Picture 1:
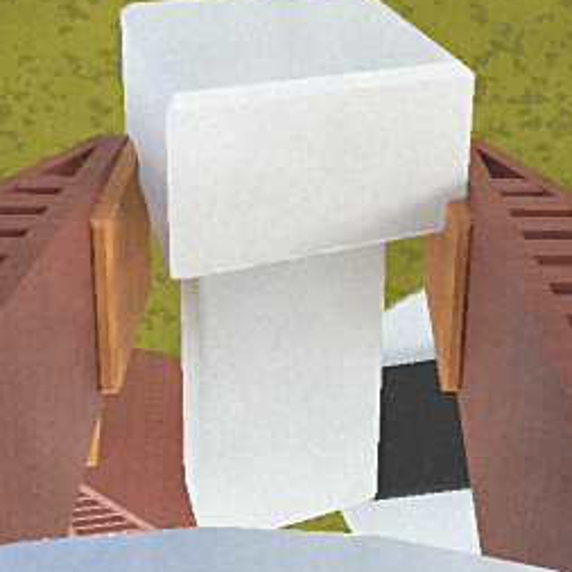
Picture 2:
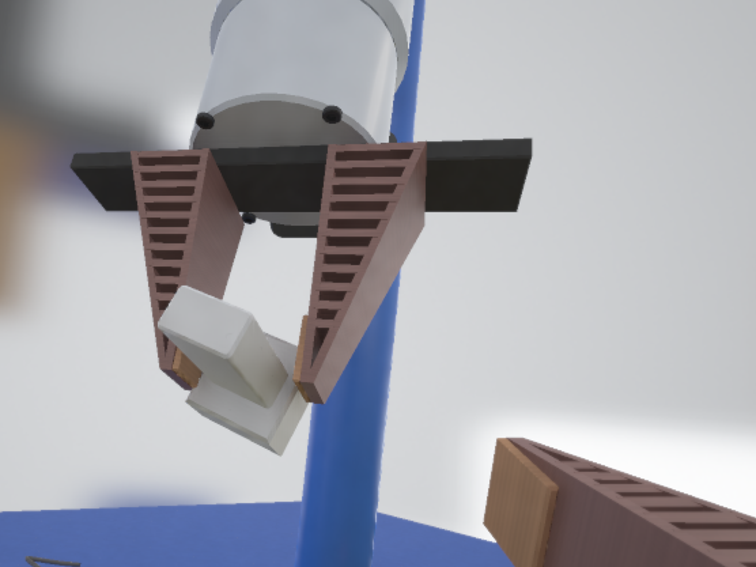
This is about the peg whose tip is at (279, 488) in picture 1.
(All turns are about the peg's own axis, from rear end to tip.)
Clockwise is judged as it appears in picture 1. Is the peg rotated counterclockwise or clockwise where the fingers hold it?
counterclockwise
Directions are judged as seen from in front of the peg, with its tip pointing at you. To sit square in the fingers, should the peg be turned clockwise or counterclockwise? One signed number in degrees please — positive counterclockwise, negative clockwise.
19
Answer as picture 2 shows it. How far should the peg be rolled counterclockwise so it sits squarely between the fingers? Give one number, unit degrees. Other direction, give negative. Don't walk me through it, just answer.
19
